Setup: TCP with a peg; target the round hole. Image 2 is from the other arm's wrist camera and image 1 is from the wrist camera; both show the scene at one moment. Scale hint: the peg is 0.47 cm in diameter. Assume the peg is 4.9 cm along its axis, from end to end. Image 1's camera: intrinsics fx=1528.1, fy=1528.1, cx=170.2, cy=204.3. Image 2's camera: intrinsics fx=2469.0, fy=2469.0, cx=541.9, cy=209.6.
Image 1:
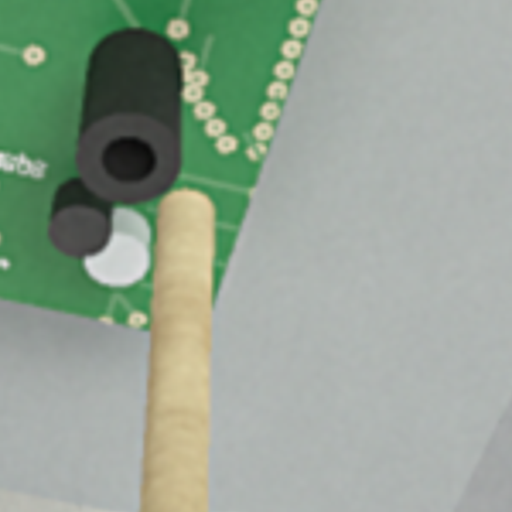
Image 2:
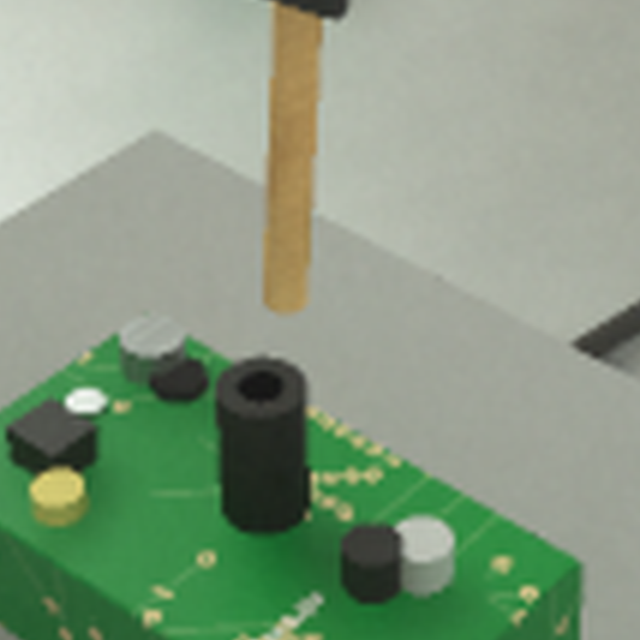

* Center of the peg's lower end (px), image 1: (185, 209)

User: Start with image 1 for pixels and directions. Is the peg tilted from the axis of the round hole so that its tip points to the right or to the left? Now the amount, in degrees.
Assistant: 1° right
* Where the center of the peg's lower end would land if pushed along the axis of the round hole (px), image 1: (186, 162)
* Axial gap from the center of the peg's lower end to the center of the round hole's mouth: 7.5 mm
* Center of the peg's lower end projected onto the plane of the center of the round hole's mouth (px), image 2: (286, 358)

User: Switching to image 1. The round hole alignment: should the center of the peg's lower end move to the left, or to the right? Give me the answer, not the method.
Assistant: Left

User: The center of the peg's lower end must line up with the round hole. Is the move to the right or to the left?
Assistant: Left
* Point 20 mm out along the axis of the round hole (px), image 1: (119, 295)
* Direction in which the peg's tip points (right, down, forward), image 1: [0.03, -0.61, 0.79]
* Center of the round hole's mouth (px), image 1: (129, 159)
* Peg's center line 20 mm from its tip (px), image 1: (179, 375)
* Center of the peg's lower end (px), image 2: (284, 302)
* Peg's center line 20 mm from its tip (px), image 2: (291, 148)
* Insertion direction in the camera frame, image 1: [0.01, -0.55, 0.83]
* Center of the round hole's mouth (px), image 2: (261, 386)

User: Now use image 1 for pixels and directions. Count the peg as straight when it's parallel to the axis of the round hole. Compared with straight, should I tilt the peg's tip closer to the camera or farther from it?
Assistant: Farther from the camera.
